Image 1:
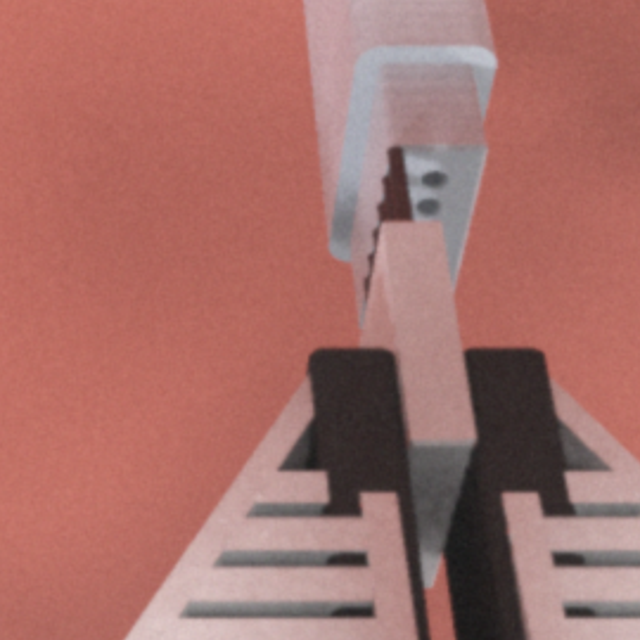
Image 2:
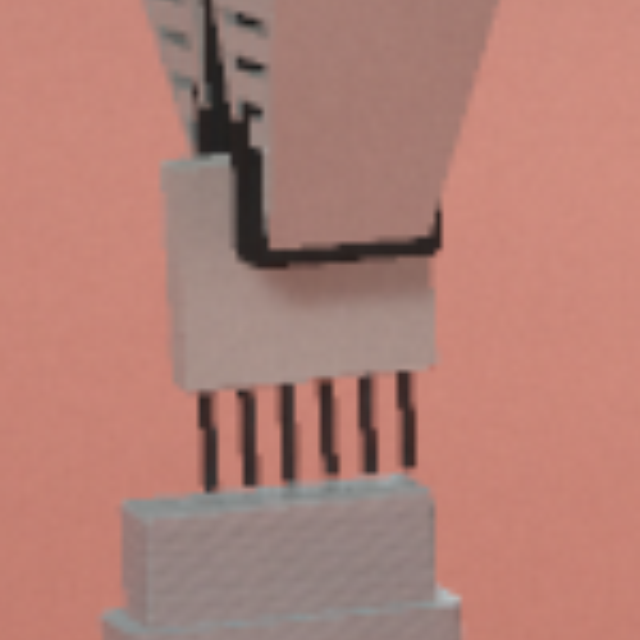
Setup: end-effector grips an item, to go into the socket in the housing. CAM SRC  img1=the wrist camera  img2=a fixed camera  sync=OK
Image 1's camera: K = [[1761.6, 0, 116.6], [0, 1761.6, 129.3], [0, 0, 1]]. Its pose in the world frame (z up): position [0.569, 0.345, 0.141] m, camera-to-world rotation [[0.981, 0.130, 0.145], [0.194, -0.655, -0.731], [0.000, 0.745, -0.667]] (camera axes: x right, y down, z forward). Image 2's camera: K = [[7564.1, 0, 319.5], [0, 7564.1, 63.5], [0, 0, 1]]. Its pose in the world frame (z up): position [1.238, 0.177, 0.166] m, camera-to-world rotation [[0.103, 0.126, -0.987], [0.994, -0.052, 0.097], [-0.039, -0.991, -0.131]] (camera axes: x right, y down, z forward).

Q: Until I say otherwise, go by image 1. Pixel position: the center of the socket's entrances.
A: [420, 246]
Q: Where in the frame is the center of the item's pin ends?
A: [382, 218]
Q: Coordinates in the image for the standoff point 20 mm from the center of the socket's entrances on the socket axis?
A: [449, 449]
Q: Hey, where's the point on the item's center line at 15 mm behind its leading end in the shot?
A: [402, 370]
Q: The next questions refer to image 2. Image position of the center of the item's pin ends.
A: [310, 478]
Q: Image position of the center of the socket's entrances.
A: [276, 494]
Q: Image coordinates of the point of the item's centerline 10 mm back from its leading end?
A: [304, 362]
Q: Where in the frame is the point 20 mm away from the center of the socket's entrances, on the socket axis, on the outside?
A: [266, 258]
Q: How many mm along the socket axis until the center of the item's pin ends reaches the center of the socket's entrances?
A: 0.3 mm
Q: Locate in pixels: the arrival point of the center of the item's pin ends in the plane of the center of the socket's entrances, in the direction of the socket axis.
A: [310, 482]
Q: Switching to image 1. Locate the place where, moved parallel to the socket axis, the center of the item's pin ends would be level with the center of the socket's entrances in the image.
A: [382, 216]
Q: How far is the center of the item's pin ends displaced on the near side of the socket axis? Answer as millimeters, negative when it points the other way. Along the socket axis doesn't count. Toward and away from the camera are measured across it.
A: 4.8
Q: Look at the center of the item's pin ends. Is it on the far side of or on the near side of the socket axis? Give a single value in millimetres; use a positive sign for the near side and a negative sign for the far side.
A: 4.8
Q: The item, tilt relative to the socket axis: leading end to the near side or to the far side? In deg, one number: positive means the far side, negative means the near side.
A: -1
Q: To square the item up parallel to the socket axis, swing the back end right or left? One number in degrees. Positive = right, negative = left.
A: 0
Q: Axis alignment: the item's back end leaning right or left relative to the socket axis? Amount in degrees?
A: 0°
